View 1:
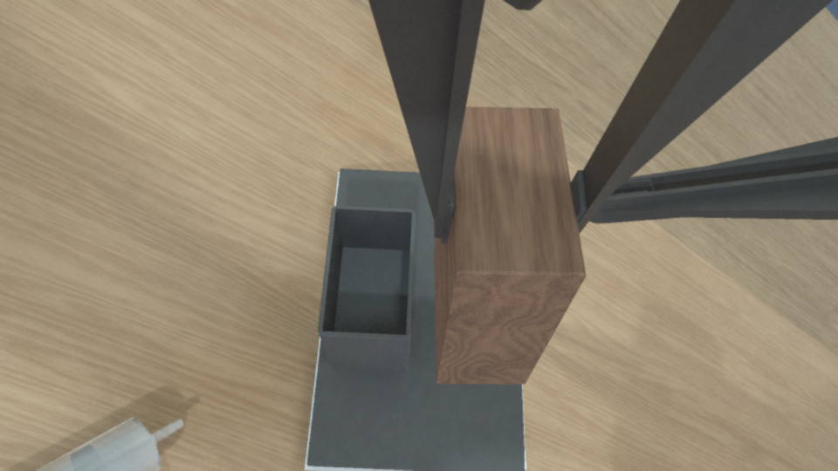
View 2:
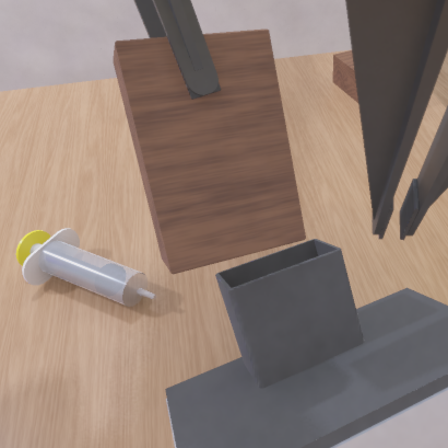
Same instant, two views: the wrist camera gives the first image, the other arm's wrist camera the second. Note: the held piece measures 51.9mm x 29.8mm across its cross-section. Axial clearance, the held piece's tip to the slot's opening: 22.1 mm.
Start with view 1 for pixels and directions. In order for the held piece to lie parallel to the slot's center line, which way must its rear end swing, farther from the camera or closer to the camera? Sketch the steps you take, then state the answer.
Tip at (476, 314)
50 mm back along its center line: (496, 241)
If it were straight, that would be at (497, 254)
The difference has a component of 13.9 px farther from the camera
At about 3.12 px/mm, that's 13.9 / 3.12 = 4.5 mm
Its rear end leans asin(4.5 / 50) = 5° that way, so its tip points closer to the camera
=> closer

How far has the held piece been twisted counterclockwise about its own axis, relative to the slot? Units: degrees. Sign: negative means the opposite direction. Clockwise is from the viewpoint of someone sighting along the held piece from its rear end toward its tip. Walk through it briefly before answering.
Across its tip, its midline runs from (436, 313) to (516, 314)
Matched to the slot, that would run from (436, 312) to (516, 315)
So it's rolled about 2° counterclockwise
=> 2

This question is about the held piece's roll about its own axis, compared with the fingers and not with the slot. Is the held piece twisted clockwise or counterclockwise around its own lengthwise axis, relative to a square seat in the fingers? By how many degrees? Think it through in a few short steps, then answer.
Across its tip, its midline runs from (436, 313) to (516, 314)
Square in the fingers, that would run from (436, 312) to (516, 315)
So it's rolled about 1° counterclockwise
=> 1 degree counterclockwise

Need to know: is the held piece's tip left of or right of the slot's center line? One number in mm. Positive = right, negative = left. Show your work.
Tip at (476, 314), slot at (369, 268)
Gap along the axis ≈ 22.1 mm
Pushed straight in, it lands at (470, 333)
Its miss has a component of 106.1 px right
Scale that way ≈ 2.5 px/mm
Offset = 106.1 / 2.5 = 42.4 mm
=> 42.4

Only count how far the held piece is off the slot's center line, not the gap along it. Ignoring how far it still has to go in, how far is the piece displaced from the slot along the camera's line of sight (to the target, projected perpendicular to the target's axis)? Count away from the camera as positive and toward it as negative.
-23.4 mm

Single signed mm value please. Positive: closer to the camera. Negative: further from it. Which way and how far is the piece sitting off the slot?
23.4
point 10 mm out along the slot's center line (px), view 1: (368, 258)
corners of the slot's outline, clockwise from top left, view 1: (335, 208), (412, 212), (406, 335), (322, 331)
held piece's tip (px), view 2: (232, 250)
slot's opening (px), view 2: (276, 261)
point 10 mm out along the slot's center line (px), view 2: (271, 242)
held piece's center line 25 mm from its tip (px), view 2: (219, 188)
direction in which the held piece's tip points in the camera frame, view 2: [0.16, 0.96, 0.22]
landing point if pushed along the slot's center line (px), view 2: (248, 300)
